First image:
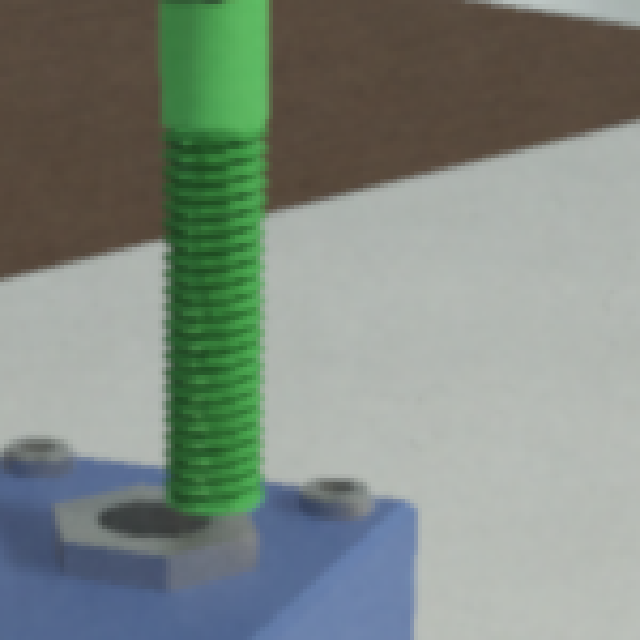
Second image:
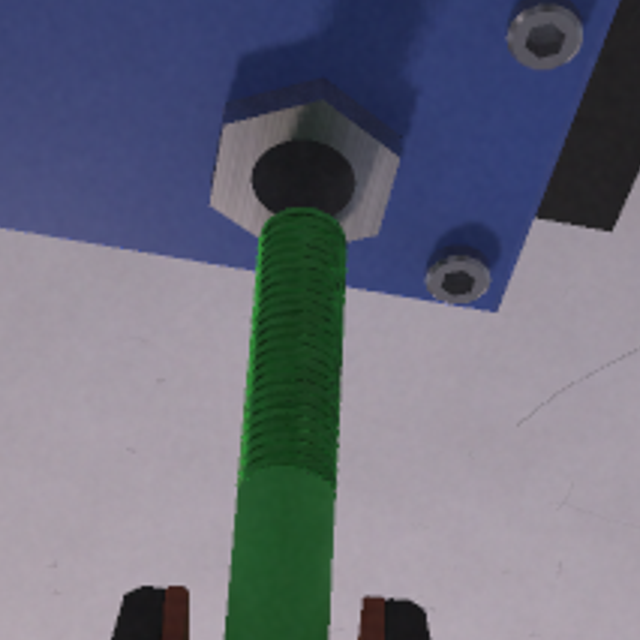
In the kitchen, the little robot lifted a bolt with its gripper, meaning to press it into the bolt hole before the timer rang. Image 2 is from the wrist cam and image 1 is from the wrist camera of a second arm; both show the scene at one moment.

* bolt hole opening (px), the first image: [154, 519]
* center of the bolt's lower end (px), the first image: [213, 500]
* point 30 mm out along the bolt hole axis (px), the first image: [152, 135]
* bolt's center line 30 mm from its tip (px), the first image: [213, 114]
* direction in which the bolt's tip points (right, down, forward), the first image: [-0.03, 0.89, 0.46]
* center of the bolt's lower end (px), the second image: [303, 239]
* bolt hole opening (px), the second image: [303, 181]
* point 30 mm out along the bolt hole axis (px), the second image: [291, 443]
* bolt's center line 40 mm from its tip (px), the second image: [278, 606]
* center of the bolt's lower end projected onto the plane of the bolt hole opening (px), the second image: [304, 224]
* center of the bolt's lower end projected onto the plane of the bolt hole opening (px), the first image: [213, 523]
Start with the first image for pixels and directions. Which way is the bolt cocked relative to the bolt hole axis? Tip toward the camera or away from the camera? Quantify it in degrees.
away, 1 deg
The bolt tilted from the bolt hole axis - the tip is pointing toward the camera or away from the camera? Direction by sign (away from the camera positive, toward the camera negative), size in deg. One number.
1
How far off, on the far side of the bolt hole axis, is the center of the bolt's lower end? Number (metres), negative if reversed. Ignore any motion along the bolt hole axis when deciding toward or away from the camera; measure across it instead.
-0.001
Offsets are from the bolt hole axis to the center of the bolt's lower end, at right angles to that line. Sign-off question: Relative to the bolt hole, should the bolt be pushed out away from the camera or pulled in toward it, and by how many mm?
Out away from the camera, 1 mm
